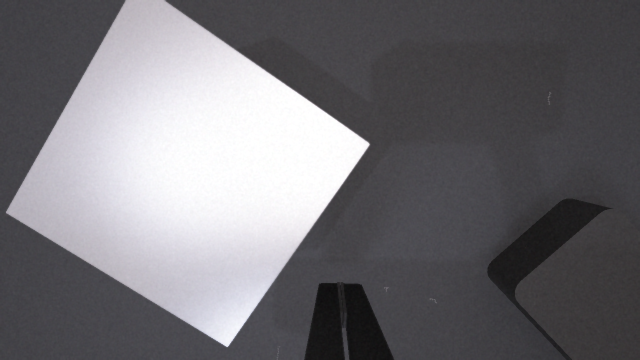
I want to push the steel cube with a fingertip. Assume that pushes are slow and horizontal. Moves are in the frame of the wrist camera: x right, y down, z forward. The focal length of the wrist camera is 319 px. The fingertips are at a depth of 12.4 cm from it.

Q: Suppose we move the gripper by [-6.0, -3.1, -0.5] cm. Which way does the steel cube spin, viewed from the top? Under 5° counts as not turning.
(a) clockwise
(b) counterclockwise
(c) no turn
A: a
